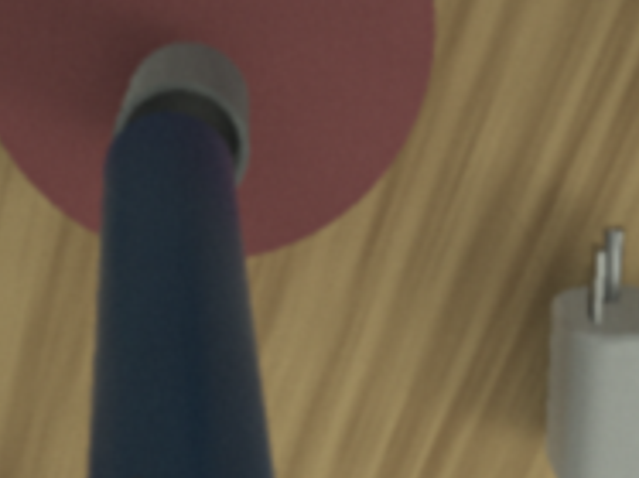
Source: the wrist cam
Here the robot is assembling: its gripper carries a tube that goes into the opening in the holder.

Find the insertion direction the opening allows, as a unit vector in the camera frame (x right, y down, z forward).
[0.01, -0.47, 0.88]
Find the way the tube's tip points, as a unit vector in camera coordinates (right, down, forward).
[-0.06, -0.60, 0.79]
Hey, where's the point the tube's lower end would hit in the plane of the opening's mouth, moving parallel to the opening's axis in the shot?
(174, 144)
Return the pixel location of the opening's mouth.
(180, 150)
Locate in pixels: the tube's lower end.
(168, 172)
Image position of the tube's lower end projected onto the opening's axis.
(174, 178)
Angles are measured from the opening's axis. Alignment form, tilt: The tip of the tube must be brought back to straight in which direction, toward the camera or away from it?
The tip must be brought back 8° away from the camera.
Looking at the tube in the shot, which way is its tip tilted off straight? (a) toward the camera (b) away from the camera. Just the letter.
a
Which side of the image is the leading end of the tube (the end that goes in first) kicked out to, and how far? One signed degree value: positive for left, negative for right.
6°
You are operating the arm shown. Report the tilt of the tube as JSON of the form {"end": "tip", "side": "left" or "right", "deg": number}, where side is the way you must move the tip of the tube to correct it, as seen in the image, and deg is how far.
{"end": "tip", "side": "right", "deg": 6}
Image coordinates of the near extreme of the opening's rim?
(191, 90)
